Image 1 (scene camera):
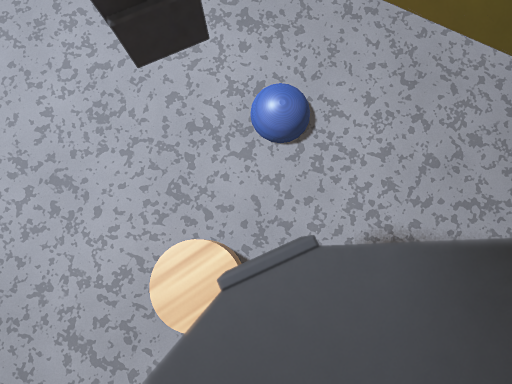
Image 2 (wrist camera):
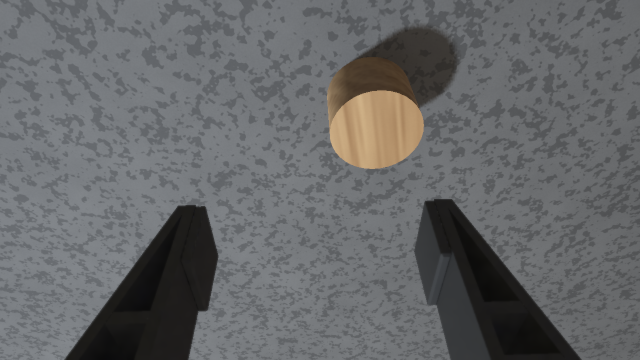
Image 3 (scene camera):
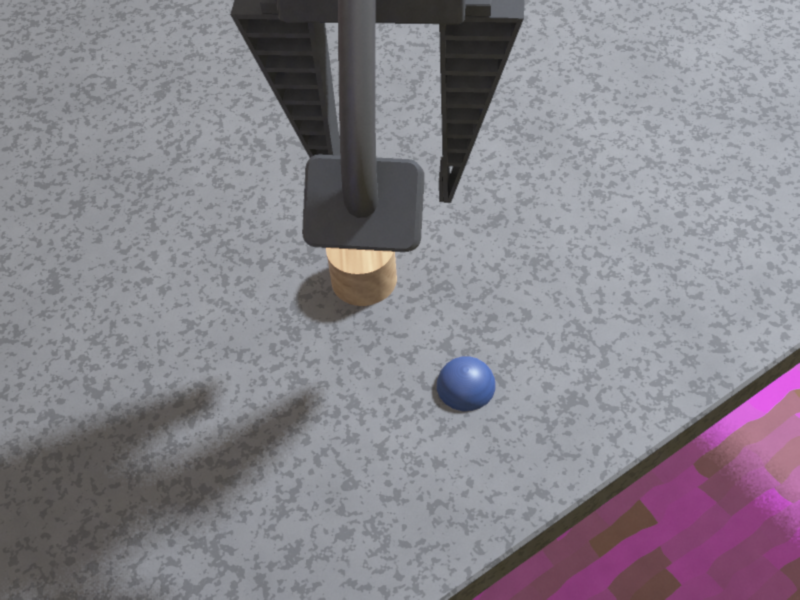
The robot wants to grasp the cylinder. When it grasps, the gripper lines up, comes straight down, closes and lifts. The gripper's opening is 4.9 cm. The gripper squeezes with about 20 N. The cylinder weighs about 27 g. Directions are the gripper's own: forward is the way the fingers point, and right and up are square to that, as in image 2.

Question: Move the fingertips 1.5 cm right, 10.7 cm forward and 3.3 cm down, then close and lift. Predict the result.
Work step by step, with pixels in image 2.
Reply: Open fingertips: (293, 111) and (395, 109)
Their height above the table: 1.4 cm
Way in: a finger hits the cylinder at (405, 114).
Answer: A finger hits the cylinder on the way in.
